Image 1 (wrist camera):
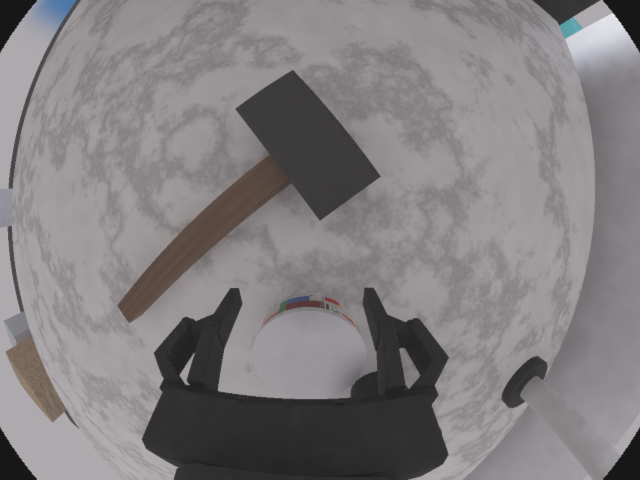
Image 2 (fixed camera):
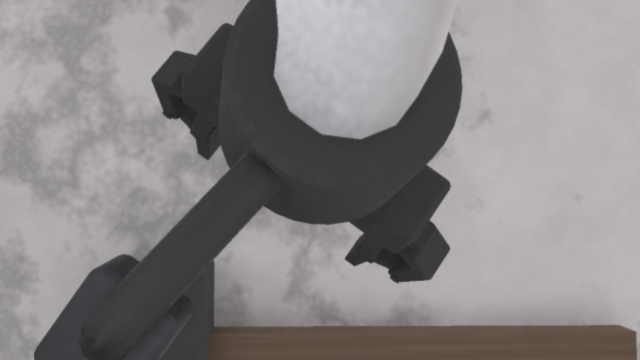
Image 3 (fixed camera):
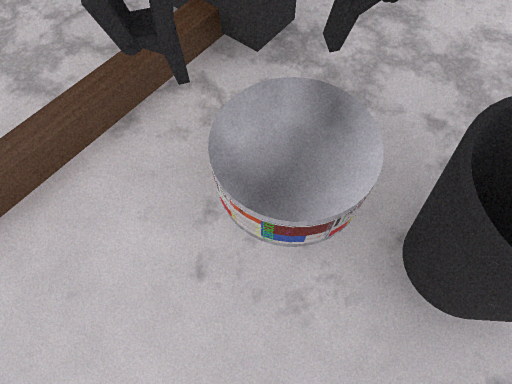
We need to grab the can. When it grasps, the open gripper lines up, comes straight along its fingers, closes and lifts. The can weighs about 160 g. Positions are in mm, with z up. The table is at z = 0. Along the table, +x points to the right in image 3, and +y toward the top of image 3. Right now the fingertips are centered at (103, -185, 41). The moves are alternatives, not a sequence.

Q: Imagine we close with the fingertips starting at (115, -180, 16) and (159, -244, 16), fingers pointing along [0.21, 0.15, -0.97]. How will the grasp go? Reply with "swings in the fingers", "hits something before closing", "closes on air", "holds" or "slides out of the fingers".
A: hits something before closing

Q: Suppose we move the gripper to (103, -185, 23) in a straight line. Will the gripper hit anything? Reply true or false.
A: false
